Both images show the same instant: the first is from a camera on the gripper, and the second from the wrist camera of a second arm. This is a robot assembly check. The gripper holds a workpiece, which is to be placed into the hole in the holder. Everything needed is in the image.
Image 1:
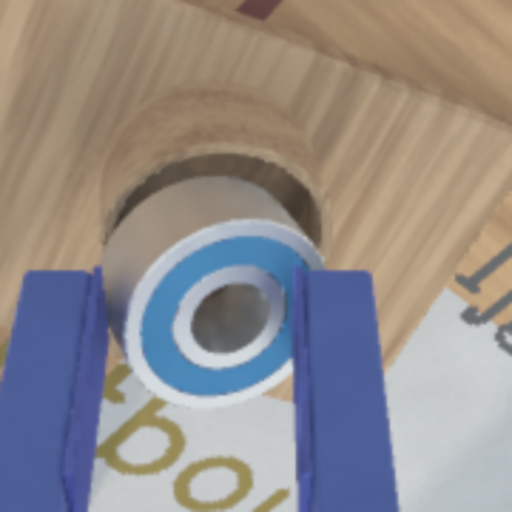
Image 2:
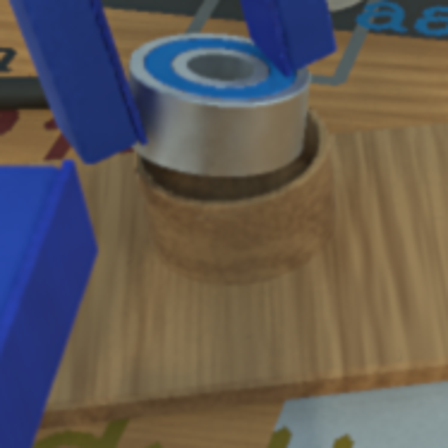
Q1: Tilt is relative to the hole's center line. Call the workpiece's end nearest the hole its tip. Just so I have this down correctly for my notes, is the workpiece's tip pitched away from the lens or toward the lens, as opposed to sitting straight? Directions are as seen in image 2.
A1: Toward
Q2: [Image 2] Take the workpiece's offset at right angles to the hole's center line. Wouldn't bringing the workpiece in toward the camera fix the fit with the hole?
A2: No
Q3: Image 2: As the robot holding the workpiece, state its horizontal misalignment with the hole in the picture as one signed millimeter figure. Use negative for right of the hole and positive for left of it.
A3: +2.5 mm
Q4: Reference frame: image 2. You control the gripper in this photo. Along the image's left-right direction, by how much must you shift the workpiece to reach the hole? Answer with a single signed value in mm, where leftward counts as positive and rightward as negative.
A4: -2.5 mm
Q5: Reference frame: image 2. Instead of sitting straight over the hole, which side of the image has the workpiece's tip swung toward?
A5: Left
